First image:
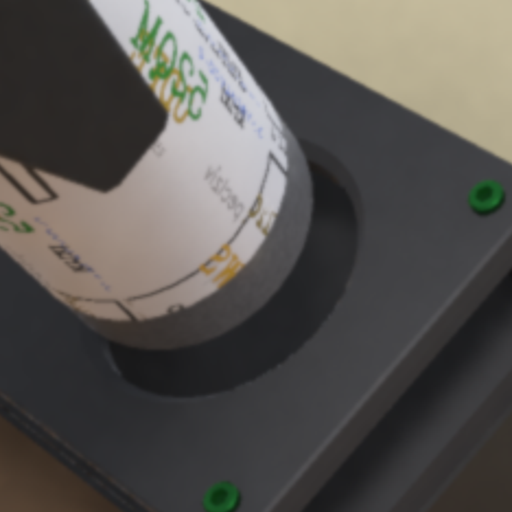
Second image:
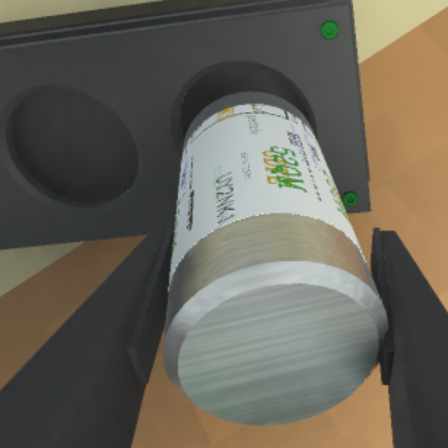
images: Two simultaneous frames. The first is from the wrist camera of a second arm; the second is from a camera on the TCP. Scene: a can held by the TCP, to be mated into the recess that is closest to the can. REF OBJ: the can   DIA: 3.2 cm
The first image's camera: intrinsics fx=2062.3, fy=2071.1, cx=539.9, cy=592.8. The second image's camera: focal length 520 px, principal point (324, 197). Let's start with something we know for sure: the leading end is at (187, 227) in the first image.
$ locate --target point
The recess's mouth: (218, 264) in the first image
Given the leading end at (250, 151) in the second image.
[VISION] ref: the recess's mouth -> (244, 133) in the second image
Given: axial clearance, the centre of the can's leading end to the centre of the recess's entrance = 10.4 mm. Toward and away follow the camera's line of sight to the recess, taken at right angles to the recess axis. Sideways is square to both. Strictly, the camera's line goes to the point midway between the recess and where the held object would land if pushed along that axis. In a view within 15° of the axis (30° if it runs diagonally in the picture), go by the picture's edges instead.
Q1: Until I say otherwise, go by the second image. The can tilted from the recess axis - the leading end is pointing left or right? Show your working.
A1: Leading end at (250, 151)
50 mm back along its center line: (270, 284)
If it were straight, that would be at (207, 277)
The difference has a component of 61.4 px right
At about 6.13 px/mm, that's 61.4 / 6.13 = 10.0 mm
Its tail end leans asin(10.0 / 50) = 12° that way, so its leading end points left
Answer: left

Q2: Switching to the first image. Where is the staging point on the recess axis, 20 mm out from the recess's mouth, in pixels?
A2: (133, 160)

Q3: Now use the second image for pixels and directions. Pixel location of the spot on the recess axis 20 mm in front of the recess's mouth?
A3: (231, 166)

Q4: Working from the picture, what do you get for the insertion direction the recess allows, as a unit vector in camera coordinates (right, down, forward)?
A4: [0.02, -0.48, 0.87]

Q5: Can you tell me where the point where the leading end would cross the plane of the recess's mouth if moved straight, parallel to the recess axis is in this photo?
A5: (256, 135)

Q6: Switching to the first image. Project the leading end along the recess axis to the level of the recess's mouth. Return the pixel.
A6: (229, 279)
